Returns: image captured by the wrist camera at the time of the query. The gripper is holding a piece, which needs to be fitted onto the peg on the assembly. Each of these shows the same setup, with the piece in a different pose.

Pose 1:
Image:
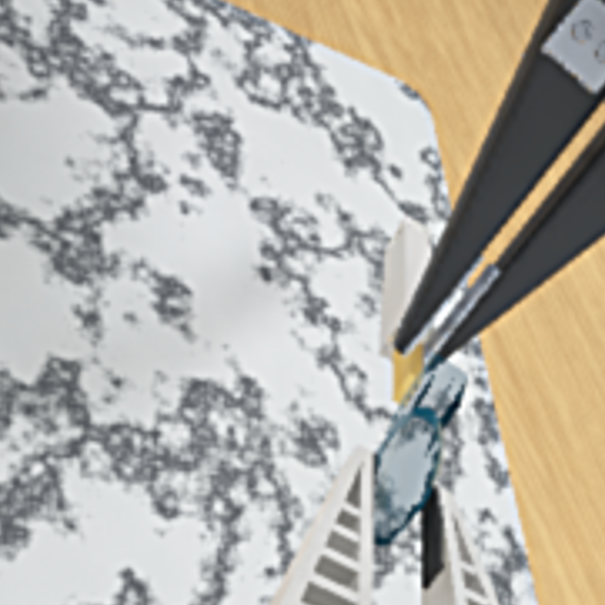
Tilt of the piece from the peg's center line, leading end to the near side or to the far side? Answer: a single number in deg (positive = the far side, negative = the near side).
9

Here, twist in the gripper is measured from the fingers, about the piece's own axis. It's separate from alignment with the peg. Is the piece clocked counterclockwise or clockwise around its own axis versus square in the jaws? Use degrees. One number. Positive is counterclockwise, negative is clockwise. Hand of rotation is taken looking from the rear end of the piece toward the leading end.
0

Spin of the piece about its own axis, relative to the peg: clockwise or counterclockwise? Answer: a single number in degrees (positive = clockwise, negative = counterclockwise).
1

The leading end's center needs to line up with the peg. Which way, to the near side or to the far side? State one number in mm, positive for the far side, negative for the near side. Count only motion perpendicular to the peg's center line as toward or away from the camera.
9

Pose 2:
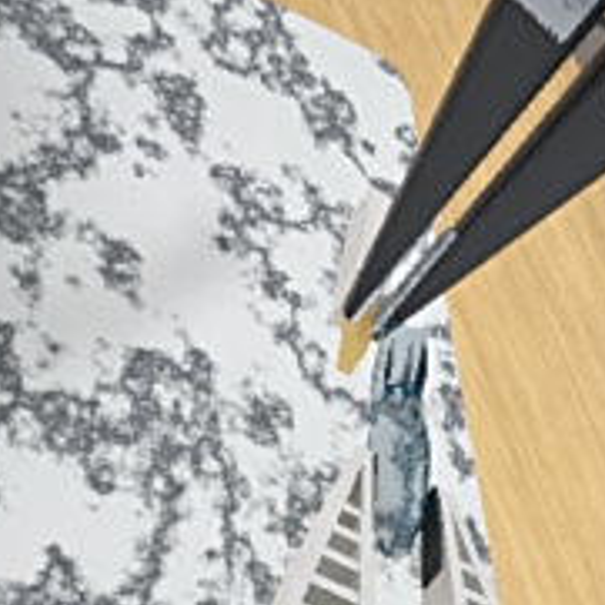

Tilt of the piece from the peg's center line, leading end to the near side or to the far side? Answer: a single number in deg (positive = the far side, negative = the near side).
1

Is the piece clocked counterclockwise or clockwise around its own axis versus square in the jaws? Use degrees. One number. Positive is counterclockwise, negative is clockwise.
19

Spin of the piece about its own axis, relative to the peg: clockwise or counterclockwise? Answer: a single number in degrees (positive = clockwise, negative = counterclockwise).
-20

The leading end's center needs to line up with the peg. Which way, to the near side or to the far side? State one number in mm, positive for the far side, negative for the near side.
5

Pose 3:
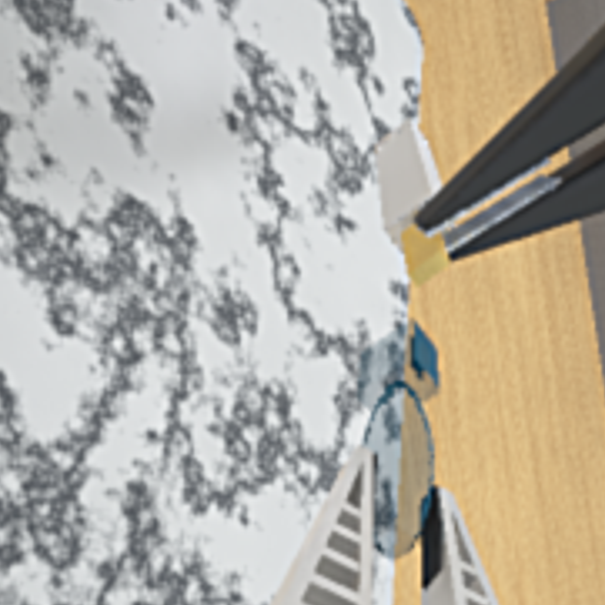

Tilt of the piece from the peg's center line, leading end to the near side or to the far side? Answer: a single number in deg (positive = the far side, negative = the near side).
1

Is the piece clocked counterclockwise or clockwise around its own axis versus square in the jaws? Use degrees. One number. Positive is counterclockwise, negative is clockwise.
-22

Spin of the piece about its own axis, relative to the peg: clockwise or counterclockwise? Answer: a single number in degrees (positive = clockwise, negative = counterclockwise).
0

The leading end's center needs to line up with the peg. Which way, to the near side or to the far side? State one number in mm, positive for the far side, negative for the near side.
-18
